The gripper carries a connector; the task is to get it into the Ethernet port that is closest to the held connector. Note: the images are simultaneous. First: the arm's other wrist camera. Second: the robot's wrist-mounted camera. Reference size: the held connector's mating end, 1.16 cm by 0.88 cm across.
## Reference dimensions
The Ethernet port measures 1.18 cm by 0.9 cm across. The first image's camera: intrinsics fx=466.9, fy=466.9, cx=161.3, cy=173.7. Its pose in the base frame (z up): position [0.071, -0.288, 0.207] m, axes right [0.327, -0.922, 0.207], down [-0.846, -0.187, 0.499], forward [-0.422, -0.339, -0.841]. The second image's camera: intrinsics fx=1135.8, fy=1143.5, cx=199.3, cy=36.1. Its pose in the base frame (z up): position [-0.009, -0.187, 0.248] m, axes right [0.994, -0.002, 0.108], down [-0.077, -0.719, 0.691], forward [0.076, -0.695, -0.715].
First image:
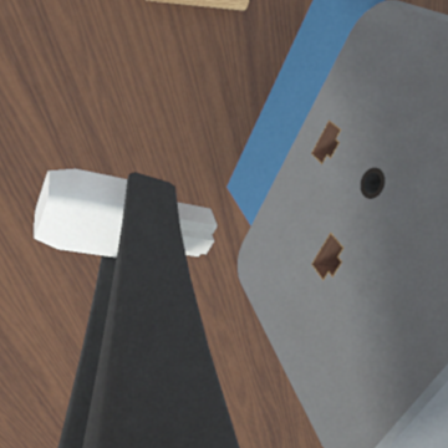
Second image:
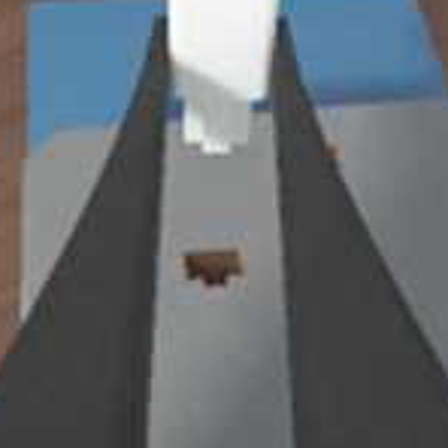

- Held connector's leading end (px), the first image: [205, 232]
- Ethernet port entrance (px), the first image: [327, 256]
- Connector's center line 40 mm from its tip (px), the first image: [57, 207]
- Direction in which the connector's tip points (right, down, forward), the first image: [0.91, 0.20, 0.36]
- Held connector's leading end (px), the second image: [216, 129]
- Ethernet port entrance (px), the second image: [213, 264]
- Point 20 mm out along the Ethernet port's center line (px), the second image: [214, 203]
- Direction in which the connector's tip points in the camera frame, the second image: [-0.02, 0.71, 0.71]
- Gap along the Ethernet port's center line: 4.01 cm
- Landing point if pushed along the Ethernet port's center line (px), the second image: [214, 258]
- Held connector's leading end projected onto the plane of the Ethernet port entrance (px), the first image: [325, 252]
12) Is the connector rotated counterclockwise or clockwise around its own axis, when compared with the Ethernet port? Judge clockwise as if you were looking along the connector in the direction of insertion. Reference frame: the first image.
Clockwise
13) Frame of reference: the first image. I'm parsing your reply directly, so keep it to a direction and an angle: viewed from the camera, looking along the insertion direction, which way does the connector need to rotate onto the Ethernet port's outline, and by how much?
counterclockwise 7°
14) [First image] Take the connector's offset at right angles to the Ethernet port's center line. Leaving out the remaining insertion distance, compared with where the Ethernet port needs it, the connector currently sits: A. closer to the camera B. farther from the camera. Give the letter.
B
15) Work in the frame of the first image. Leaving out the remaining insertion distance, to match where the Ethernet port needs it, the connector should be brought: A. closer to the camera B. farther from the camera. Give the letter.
A
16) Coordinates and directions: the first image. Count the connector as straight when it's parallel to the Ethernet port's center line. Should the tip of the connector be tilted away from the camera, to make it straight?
No
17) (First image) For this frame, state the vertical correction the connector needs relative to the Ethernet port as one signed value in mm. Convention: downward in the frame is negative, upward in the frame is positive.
-1.1 mm
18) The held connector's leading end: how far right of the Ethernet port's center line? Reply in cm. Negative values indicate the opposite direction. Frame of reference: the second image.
0.03
